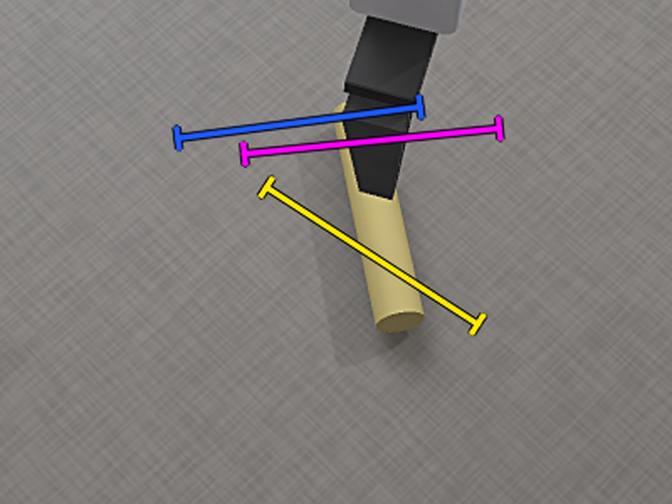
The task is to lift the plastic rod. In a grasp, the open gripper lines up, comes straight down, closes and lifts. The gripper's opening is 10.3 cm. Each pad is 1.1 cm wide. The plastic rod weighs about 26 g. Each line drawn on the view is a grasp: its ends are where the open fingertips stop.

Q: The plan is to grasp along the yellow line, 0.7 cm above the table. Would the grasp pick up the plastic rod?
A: Yes.
